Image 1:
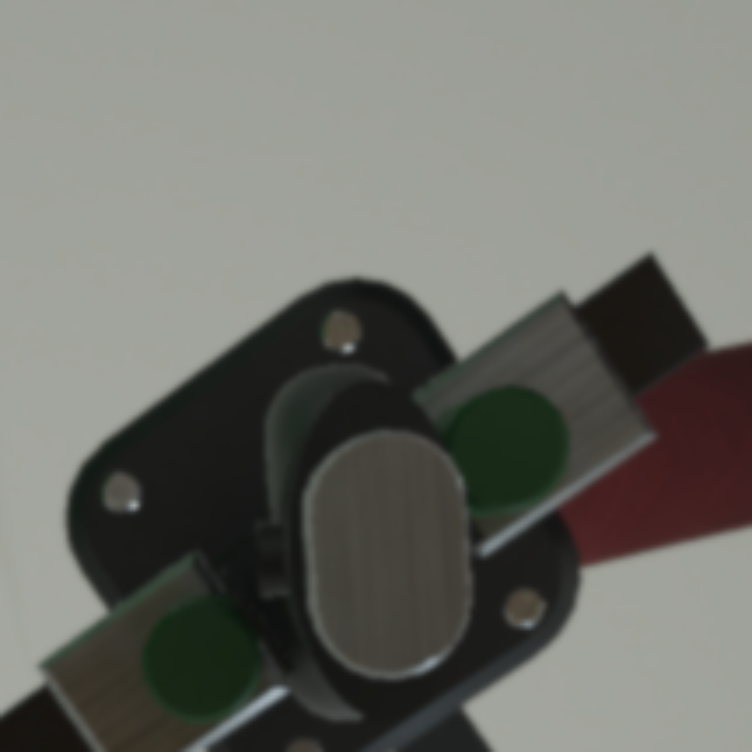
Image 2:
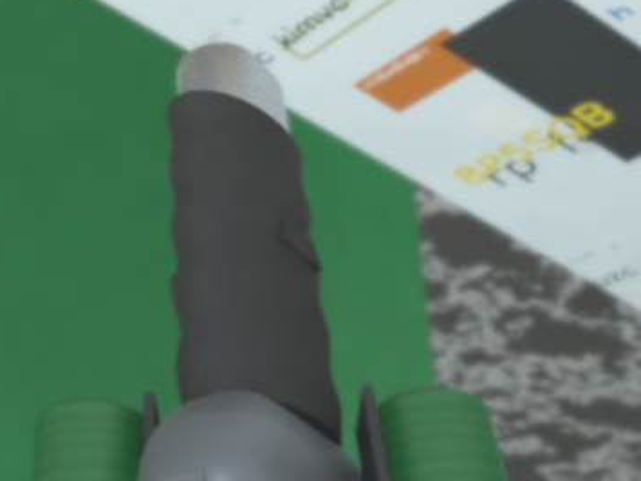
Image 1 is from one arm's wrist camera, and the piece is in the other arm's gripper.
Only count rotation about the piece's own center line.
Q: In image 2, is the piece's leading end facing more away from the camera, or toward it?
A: Away

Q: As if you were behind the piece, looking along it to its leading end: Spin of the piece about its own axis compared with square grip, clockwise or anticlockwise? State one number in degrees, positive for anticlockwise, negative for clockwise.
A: 30

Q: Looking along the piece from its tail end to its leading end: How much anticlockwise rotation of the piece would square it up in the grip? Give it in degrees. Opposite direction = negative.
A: -30
